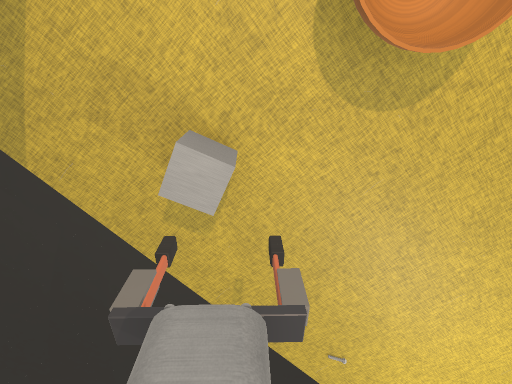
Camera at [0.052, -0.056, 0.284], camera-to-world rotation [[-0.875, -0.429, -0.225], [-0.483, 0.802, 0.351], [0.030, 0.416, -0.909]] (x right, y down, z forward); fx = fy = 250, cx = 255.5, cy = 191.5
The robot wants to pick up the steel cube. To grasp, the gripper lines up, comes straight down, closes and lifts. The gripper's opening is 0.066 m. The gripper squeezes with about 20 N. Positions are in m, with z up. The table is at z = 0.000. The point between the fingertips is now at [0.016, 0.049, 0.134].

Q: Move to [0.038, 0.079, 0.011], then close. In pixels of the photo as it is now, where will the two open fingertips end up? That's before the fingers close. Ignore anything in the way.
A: [176, 192] and [232, 192]

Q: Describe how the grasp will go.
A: It slips out as the fingers close.

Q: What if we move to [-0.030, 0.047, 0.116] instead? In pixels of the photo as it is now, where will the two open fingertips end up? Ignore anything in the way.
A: [236, 249] and [315, 249]

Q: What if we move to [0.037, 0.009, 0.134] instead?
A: [169, 185] and [271, 186]
